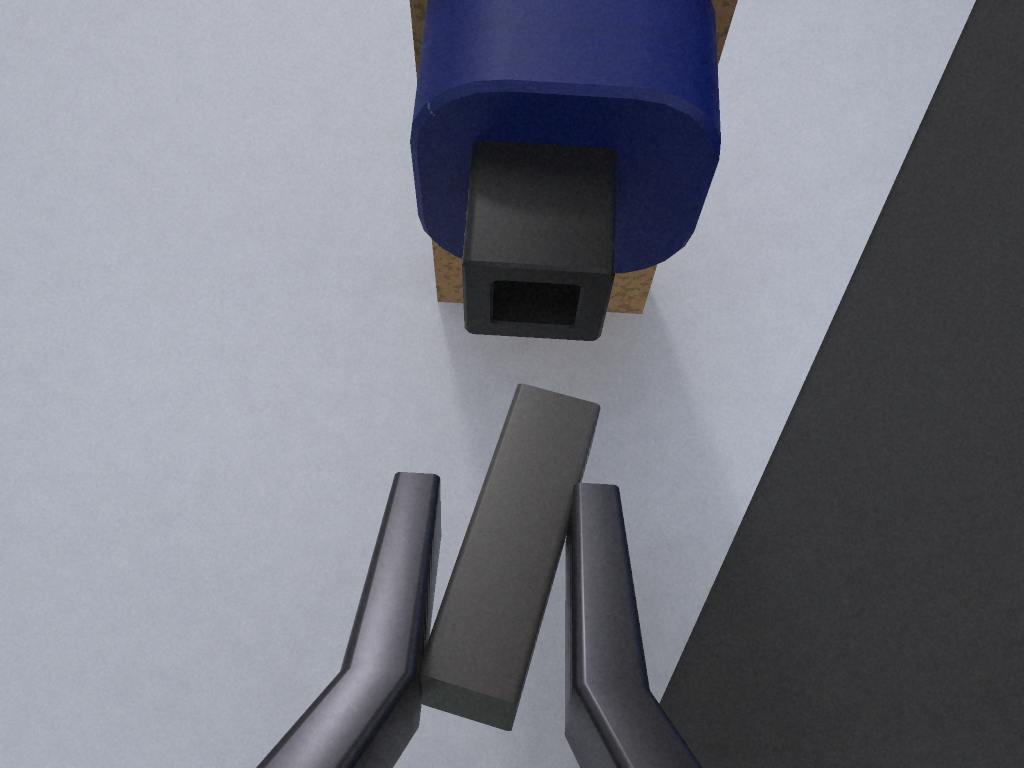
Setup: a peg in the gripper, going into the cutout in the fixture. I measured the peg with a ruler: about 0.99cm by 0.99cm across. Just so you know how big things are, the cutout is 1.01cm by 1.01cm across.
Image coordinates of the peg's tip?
(555,416)
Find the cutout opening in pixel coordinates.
(535,305)
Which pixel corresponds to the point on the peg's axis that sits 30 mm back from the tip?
(479,657)
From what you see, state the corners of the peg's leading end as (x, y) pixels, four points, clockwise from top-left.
(517,382), (601,404), (590,449), (512,427)
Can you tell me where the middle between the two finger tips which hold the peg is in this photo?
(505,512)
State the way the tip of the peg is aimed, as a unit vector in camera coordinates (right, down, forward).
[0.28, -0.78, 0.56]
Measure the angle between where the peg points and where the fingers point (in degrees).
16°
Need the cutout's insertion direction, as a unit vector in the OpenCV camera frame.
[0.05, -0.91, 0.42]
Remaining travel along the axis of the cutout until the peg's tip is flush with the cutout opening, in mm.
12.5 mm
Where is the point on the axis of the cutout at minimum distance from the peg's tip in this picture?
(530,401)
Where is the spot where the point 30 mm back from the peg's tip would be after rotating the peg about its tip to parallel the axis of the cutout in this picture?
(545,681)
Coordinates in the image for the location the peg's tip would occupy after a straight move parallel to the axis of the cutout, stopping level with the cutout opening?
(559,323)
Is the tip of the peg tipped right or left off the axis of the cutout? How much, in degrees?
right, 13°
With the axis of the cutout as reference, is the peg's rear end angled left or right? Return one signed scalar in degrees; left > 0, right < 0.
13
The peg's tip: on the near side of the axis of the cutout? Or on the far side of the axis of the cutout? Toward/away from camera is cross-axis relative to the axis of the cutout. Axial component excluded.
far side
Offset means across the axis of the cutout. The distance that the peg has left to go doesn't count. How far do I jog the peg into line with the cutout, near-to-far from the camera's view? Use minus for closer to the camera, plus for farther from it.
-4.0 mm
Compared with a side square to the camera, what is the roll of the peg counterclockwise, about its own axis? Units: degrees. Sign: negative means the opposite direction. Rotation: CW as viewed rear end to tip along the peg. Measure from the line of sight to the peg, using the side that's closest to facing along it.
4
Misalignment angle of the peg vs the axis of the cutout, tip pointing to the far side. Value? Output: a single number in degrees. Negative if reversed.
11
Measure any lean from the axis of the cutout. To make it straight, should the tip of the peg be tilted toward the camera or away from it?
The tip should be tilted 11° toward the camera.
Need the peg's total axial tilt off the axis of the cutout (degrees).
17°
